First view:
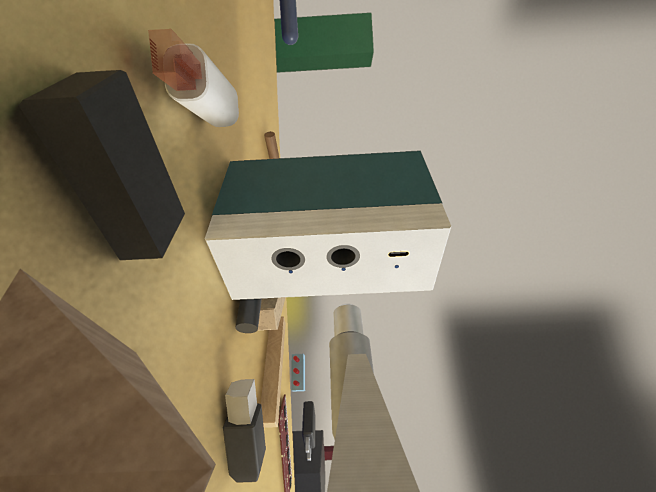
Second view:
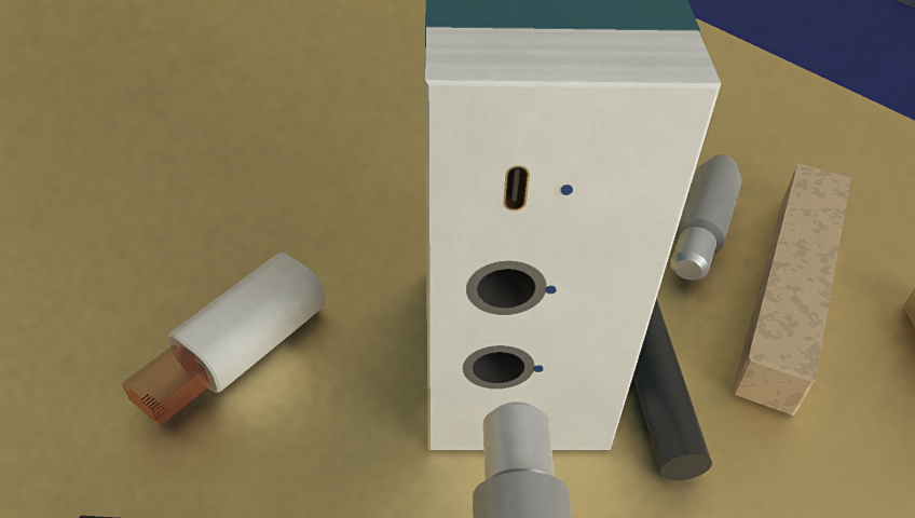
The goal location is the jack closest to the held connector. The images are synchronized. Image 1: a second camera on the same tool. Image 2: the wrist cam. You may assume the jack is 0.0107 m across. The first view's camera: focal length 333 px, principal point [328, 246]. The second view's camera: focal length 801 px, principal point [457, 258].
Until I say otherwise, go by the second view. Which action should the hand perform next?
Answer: It's lined up and straight, so guide it straight in.
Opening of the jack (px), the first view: [343, 256]
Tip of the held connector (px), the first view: [346, 309]
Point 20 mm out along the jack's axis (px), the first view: [345, 294]
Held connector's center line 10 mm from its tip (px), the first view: [348, 332]
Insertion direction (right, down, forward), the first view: [-0.02, -0.72, 0.70]
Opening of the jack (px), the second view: [506, 288]
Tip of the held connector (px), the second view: [515, 414]
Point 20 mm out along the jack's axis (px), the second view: [513, 378]
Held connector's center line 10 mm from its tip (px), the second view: [519, 471]
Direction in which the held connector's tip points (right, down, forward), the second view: [-0.01, -0.71, 0.70]
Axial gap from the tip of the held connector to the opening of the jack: 27.0 mm
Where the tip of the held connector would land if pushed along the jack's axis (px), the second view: [505, 288]
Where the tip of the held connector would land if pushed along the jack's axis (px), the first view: [343, 256]

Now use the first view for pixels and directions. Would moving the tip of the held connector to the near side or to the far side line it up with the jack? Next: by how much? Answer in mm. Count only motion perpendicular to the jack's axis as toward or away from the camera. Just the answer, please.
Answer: 0.1 mm to the far side
